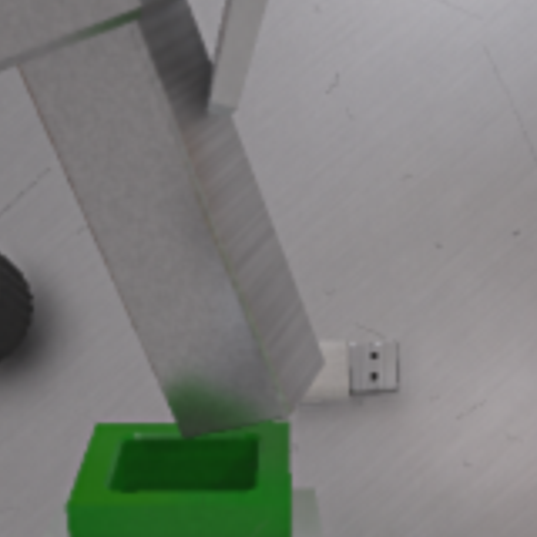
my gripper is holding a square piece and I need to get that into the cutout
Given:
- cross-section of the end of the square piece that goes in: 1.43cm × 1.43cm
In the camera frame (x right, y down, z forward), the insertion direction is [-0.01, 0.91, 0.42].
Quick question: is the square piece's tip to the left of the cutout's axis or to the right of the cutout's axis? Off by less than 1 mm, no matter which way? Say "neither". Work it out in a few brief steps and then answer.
Tip at [256, 400], cutout at [186, 460]
Gap along the axis ≈ 5.3 mm
Pushed straight in, it lands at [256, 442]
Its miss has a component of 70.4 px to the right
Scale that way ≈ 8.68 px/mm
Offset = 70.4 / 8.68 = 8.1 mm
Final answer: Right
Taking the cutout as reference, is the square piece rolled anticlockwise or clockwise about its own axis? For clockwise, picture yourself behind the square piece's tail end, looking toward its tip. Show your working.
Across its tip, its midline runs from [203, 412] to [311, 388]
Matched to the cutout, that would run from [198, 421] to [313, 380]
So it's rolled about 19° clockwise
Final answer: Clockwise
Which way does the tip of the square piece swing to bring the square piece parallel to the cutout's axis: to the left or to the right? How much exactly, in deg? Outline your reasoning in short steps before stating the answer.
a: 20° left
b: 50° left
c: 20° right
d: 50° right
Tip at [256, 400]
30 mm back along its center line: [153, 152]
If it were straight, that would be at [251, 133]
The difference has a component of 98.8 px to the left
At about 9.51 px/mm, that's 98.8 / 9.51 = 10.4 mm
Its tail end leans asin(10.4 / 30) = 20° that way, so its tip points to the right
Final answer: a
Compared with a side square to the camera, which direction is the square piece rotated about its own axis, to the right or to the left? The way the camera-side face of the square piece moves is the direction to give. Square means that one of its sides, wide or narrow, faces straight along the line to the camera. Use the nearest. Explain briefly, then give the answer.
Across its tip, its midline runs from [203, 412] to [311, 388]
Square to the camera, that would run from [198, 424] to [312, 377]
So it's rolled about 28° to the left
Final answer: Left
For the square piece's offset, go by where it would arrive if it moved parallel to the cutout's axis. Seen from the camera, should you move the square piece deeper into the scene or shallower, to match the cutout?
Shallower
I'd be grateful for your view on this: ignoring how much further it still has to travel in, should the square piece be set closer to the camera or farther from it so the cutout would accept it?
closer
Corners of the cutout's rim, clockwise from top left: [123, 434], [259, 433], [256, 489], [106, 490]
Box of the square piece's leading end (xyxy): [180, 362, 328, 441]
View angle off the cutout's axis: 67°
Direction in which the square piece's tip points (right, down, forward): [0.34, 0.85, 0.41]
